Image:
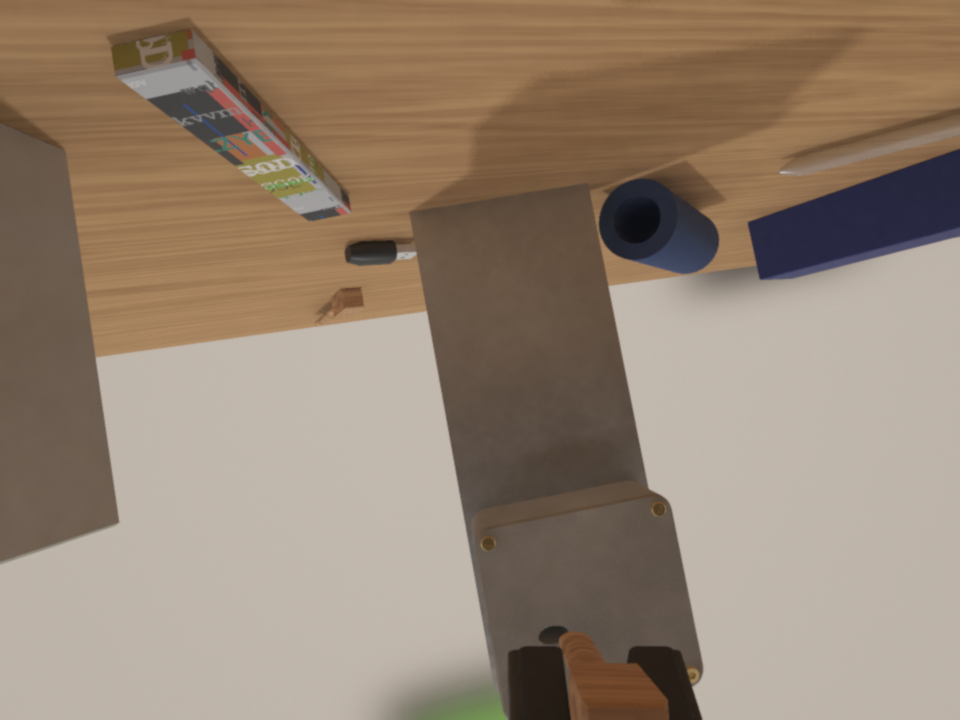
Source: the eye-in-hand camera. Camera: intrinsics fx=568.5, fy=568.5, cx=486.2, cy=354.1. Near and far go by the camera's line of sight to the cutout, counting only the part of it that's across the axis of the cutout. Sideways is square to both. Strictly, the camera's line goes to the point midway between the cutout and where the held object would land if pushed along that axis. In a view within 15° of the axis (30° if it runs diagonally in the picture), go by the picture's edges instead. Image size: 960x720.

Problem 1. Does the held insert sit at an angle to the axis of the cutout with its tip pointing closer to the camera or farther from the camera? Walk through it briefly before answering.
If it were straight, the held insert would be seen about 25° from end-on
It's seen about 11° from end-on
Its tail end leans 25 - 11 = 14° closer to the camera, so its tip points farther from the camera
Answer: Farther
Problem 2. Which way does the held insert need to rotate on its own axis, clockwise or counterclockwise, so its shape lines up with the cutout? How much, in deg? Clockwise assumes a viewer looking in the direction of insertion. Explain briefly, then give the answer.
Across its tip, its midline runs from (559, 640) to (591, 641)
Matched to the cutout, that would run from (559, 644) to (591, 638)
So it's rolled about 11° clockwise
Answer: Counterclockwise, 11°
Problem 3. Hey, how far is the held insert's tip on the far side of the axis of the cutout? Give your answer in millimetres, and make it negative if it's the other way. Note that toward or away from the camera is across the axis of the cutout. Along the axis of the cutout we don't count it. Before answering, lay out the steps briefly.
Tip at (575, 641), cutout at (553, 635)
Gap along the axis ≈ 33.6 mm
Pushed straight in, it lands at (556, 600)
Its miss has a component of 30.2 px closer to the camera
Scale that way ≈ 2.84 px/mm
Offset = 30.2 / 2.84 = 10.6 mm
Answer: -10.6
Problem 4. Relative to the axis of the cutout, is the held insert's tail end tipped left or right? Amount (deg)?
0°
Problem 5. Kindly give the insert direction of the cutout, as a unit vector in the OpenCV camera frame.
[-0.05, 0.07, 1.00]
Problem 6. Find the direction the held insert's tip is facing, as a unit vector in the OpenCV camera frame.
[0.05, 0.28, 0.96]
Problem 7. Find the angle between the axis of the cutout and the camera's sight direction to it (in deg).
24°
